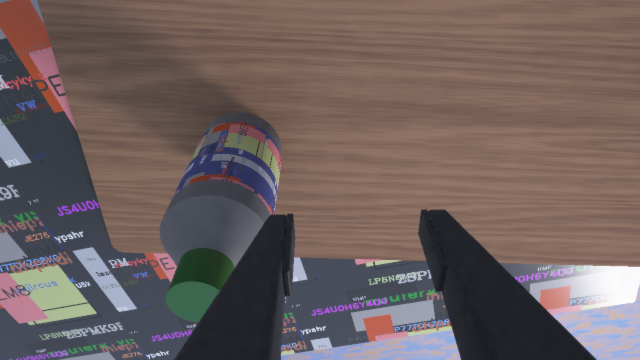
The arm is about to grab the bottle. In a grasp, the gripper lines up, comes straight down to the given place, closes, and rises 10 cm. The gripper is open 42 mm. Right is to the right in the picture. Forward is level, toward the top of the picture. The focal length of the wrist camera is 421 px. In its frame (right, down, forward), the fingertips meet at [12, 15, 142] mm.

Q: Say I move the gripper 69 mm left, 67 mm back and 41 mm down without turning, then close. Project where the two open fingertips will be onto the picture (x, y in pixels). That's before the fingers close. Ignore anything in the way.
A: [167, 275] and [249, 273]

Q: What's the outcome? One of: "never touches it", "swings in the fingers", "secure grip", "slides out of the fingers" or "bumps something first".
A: secure grip

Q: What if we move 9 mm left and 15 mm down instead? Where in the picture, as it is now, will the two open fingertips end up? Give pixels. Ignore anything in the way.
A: [270, 199] and [385, 195]

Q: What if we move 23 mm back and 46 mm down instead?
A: [300, 199] and [392, 196]
